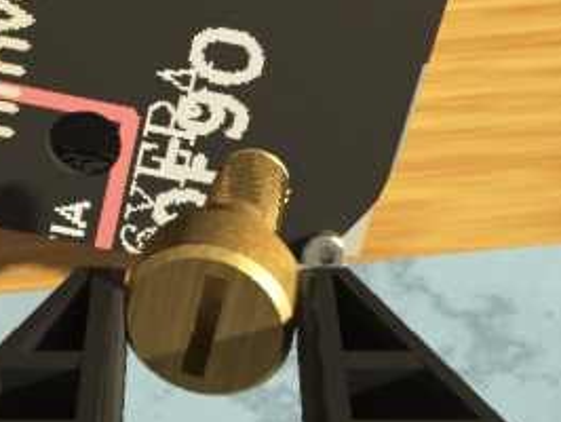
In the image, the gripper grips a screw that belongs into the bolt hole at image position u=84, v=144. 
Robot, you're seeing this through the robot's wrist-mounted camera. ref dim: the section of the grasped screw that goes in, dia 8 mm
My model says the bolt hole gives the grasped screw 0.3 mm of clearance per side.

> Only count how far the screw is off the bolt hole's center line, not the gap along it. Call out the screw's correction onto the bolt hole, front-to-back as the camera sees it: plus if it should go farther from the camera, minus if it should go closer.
+3 mm
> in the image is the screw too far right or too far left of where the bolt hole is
too far right
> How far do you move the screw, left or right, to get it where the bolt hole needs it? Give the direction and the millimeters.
19 mm left
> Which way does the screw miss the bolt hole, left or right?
right
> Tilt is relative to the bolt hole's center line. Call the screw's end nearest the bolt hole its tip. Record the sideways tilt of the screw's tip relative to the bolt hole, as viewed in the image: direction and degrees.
Right, 11°
